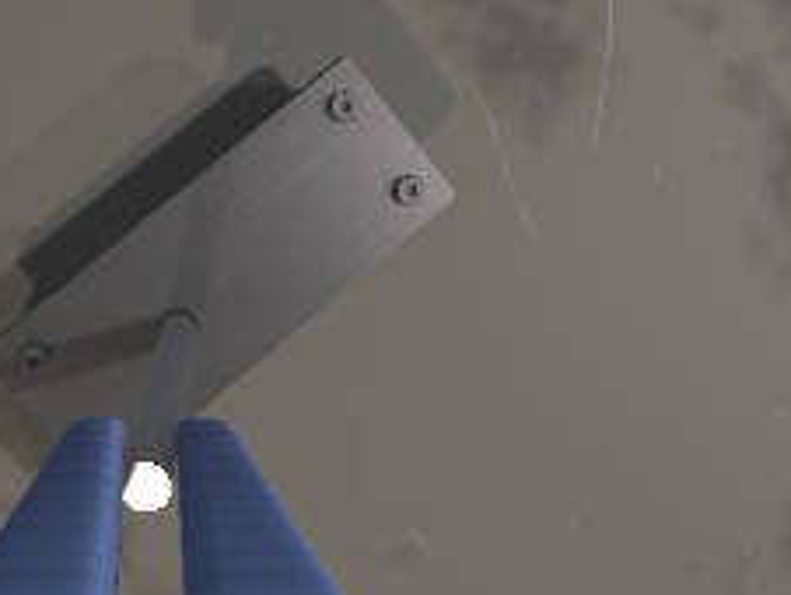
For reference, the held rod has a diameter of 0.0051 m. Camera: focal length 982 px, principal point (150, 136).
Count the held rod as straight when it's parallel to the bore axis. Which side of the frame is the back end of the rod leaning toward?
Left

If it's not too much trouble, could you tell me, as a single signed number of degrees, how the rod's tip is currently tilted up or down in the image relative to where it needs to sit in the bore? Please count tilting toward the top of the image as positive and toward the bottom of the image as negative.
+9°

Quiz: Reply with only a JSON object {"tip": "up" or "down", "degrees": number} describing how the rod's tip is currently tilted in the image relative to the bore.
{"tip": "up", "degrees": 9}

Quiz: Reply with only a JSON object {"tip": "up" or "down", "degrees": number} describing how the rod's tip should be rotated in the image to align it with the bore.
{"tip": "down", "degrees": 9}
